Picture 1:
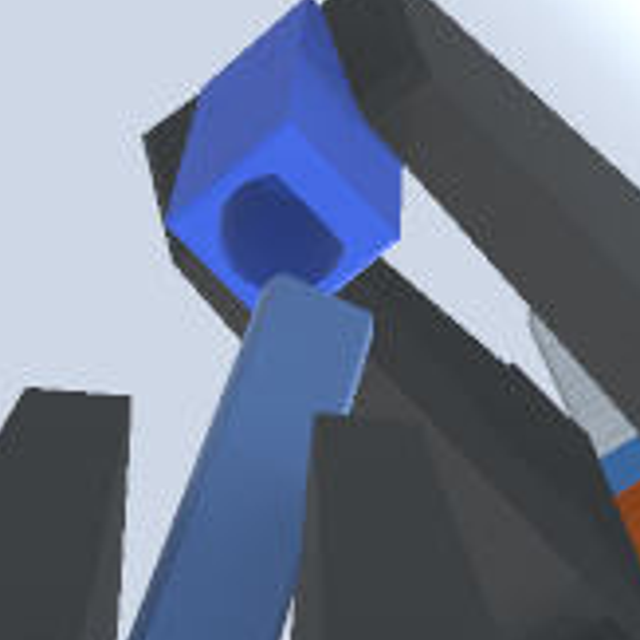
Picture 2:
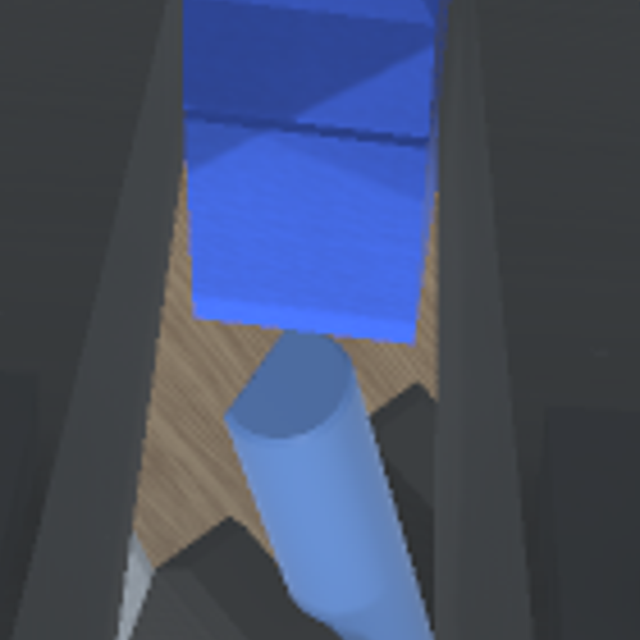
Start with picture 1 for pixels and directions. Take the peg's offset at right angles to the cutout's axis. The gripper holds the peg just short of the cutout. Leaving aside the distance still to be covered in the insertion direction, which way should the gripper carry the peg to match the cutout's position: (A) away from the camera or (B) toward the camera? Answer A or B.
B

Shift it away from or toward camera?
Toward

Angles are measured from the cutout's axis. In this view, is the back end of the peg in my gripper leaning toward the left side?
Yes

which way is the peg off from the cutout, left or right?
right

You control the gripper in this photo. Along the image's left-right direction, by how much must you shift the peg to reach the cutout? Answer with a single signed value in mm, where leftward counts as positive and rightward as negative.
+3 mm

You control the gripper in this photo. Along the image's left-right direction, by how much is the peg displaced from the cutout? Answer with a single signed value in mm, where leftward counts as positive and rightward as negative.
-3 mm

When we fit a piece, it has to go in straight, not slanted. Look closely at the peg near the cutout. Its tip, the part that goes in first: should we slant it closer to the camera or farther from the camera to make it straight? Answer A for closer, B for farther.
B

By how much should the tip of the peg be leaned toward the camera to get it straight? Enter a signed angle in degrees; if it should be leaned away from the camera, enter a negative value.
-7.7°

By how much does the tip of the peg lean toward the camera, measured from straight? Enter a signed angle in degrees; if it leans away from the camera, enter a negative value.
7.7°

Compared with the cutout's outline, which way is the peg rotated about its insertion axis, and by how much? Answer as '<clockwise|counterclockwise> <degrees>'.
counterclockwise 24.4

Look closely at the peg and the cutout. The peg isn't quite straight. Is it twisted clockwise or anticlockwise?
anticlockwise
